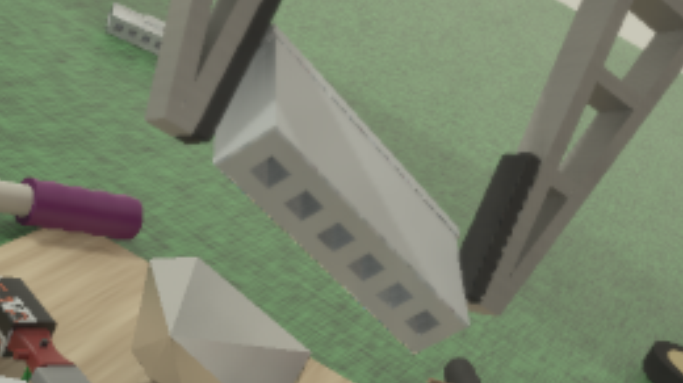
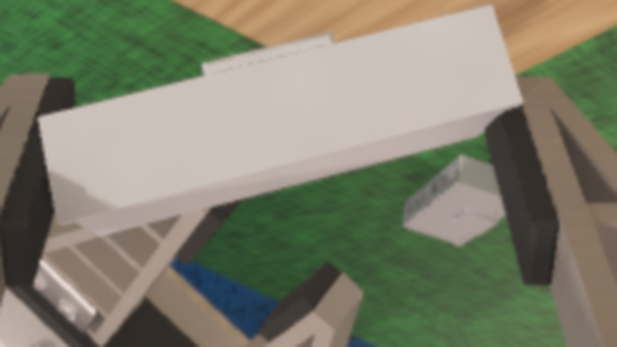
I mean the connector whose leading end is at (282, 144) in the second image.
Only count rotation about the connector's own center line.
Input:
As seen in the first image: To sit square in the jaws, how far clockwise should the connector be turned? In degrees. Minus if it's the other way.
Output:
-15

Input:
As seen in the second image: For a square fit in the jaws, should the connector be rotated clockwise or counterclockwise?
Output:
Clockwise

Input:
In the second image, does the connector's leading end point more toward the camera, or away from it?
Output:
Away

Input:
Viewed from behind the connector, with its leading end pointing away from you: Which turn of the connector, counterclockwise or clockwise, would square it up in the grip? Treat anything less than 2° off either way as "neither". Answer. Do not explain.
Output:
Clockwise
